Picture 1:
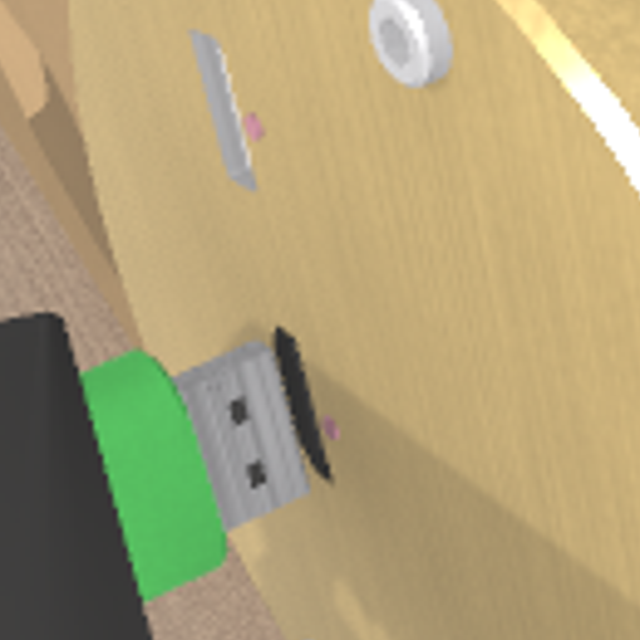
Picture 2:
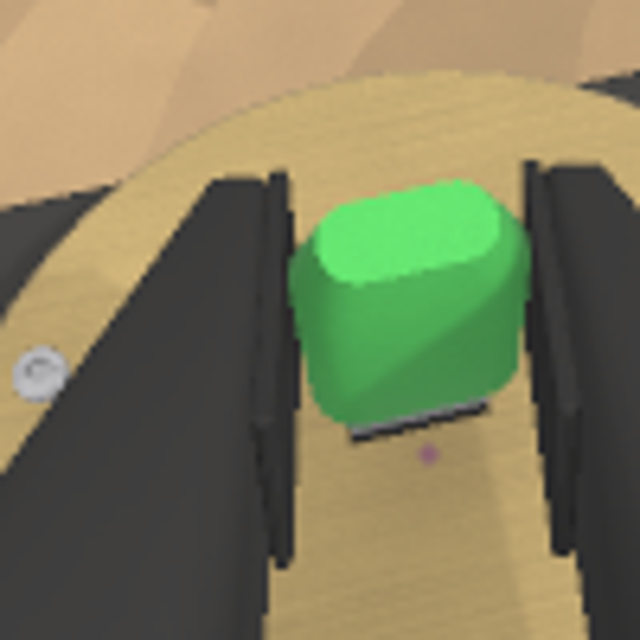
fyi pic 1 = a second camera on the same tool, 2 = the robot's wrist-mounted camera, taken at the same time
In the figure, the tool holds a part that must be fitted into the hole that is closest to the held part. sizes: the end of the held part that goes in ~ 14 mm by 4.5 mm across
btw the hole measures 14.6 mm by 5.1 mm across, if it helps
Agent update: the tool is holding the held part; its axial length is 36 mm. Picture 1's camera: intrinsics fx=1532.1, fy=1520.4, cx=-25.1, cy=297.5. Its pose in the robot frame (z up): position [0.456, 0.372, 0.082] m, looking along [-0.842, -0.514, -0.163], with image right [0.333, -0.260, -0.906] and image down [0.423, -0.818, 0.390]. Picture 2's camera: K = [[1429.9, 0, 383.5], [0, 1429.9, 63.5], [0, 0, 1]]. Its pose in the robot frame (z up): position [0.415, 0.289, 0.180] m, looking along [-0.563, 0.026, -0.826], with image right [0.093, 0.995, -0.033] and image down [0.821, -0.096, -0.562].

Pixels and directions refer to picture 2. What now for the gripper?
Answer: It's lined up and straight, so push it straight in.
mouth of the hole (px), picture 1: (300, 402)
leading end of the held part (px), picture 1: (280, 411)
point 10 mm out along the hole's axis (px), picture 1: (193, 451)
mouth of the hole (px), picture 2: (415, 405)
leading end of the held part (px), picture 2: (415, 399)
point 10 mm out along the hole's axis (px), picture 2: (414, 367)
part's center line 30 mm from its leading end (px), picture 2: (409, 266)
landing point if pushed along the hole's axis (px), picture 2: (415, 405)
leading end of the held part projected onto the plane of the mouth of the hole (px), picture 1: (300, 402)

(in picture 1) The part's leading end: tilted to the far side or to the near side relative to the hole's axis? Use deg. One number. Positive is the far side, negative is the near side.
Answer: 0

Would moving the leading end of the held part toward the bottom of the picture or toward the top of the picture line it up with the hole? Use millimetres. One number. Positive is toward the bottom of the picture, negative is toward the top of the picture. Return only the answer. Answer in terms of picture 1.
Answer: 0.0
